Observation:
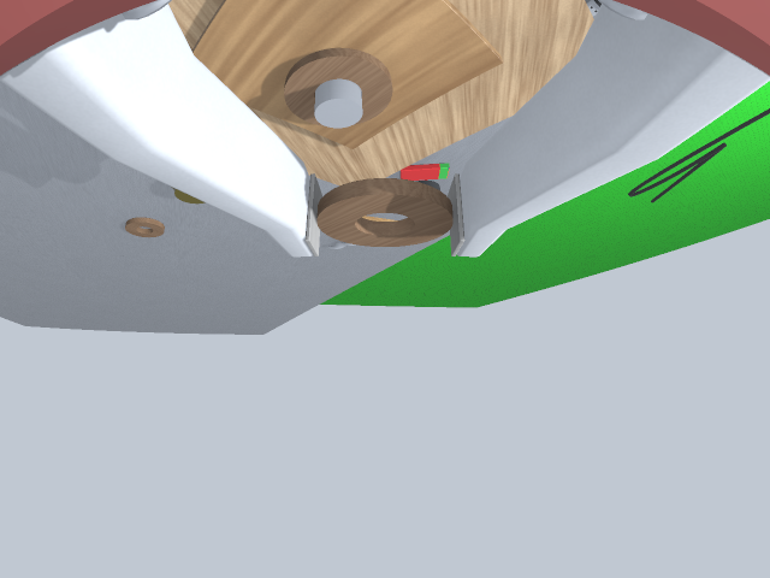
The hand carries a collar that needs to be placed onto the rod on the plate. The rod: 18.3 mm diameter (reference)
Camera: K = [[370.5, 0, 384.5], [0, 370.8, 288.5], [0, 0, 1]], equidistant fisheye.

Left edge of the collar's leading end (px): (318, 210)
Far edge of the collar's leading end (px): (383, 234)
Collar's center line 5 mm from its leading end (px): (385, 224)
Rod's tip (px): (338, 114)
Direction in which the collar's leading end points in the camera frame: [0.00, -0.98, 0.22]
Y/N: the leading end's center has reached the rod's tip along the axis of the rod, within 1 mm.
No
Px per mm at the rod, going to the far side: 1.6
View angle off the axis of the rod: 50°
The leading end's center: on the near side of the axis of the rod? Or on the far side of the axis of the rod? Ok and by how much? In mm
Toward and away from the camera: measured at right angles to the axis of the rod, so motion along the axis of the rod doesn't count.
Near side, 4.3 mm
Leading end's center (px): (385, 210)
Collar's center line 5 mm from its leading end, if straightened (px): (386, 224)
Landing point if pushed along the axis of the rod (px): (376, 104)
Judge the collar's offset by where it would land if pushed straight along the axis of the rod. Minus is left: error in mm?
14.3 mm
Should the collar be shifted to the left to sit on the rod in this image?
Yes
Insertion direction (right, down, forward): [-0.07, -0.97, 0.21]
